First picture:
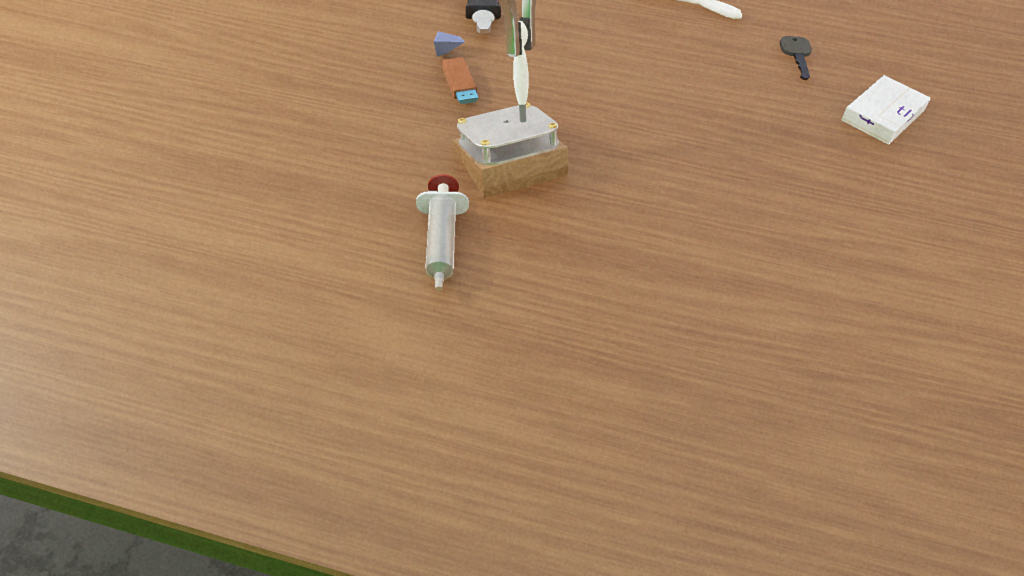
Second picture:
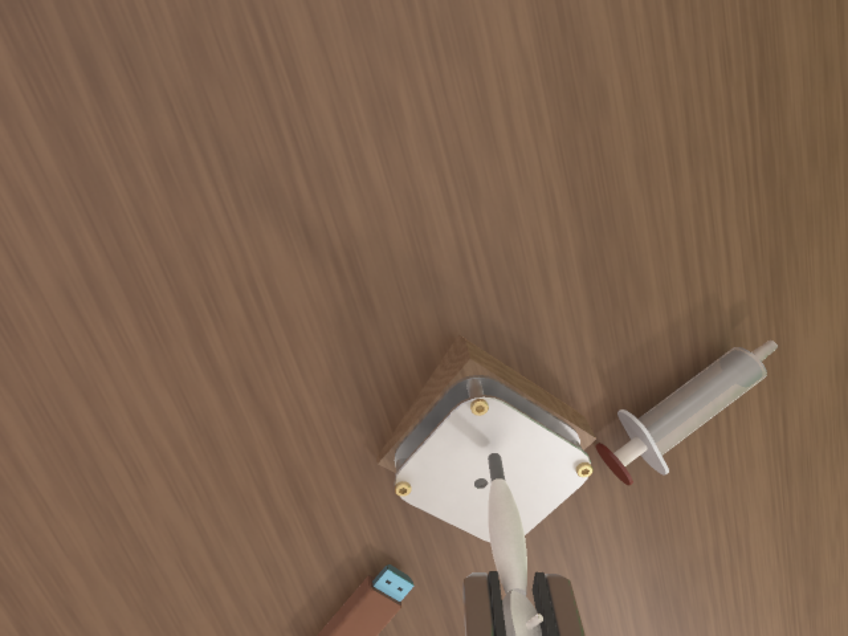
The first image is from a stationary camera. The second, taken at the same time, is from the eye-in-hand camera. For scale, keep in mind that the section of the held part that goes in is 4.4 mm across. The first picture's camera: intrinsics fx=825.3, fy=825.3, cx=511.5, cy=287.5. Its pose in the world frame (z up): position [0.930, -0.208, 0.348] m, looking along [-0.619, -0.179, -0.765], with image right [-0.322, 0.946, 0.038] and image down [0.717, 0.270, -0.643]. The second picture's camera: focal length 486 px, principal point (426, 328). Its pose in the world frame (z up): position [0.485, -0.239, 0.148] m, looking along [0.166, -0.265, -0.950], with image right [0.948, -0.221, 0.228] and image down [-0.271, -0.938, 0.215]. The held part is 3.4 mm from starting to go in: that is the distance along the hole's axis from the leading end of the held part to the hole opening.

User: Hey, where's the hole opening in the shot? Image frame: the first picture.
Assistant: (506, 121)
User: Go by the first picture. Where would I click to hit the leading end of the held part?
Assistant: (523, 121)
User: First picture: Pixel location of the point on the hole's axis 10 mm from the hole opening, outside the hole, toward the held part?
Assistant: (505, 107)
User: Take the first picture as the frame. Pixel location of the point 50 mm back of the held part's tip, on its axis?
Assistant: (519, 43)
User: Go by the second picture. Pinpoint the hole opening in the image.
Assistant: (480, 483)
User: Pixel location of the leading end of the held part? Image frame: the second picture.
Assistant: (494, 457)
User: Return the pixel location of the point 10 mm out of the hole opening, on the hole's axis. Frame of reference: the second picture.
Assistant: (485, 506)
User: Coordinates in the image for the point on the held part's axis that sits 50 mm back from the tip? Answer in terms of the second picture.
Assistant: (517, 604)
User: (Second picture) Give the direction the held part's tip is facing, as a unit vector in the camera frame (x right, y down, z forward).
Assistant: [0.01, -0.46, 0.89]
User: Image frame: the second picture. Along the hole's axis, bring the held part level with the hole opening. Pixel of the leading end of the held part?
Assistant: (492, 450)
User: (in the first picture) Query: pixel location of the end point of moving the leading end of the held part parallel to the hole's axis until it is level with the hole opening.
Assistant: (523, 126)
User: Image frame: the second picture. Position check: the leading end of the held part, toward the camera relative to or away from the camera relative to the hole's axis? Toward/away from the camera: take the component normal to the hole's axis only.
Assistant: Toward
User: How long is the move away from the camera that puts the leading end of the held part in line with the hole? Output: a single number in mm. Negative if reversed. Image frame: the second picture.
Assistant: +13.5
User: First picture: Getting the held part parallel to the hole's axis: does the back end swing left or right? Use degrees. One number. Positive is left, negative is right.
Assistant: +2
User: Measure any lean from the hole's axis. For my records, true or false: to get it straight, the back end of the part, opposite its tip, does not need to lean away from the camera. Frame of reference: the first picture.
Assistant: True
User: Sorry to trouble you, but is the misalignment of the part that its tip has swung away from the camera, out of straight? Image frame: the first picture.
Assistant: No
